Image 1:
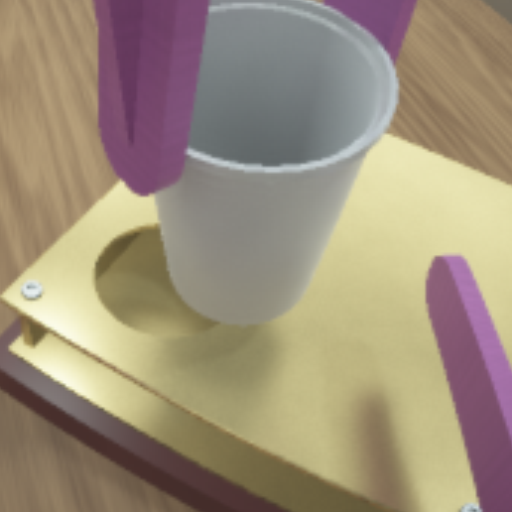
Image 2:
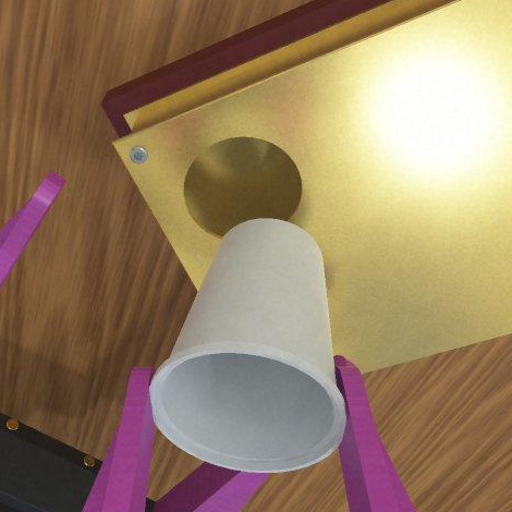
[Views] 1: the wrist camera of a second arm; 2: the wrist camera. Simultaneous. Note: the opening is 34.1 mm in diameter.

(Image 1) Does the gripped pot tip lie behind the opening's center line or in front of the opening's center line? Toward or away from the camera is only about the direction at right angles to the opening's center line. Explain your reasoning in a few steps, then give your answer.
Image 1: tip at (240, 261), opening at (167, 276)
Image 2: tip at (268, 262), opening at (242, 193)
Let g be the gap along the axis, d the offset away from image 1's camera, and s the offset to the right in image 1
s ≈ 15.2 mm
In image 1 it looks 4.6 mm out along the axis: 0.64 g + 0.76 d - 0.06 s = 4.6
In image 2 it looks 19.7 mm out along the axis: 0.48 g - 0.59 d + 0.65 s = 19.7
Solving: g = 14.4 mm, d = -4.9 mm
Final answer: In front

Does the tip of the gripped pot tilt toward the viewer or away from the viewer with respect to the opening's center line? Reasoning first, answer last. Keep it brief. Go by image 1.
If it were straight, the gripped pot would be seen about 42° from end-on
It's seen about 34° from end-on
Its tail end leans 42 - 34 = 8° toward the viewer, so its tip points away from the viewer
Final answer: Away
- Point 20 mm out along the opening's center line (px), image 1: (174, 214)
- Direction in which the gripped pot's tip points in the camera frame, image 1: [0.02, 0.68, 0.73]
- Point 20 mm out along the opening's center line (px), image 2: (244, 230)
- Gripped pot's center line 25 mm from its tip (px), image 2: (259, 325)
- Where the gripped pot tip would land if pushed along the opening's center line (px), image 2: (266, 235)
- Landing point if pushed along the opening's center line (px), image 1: (231, 303)
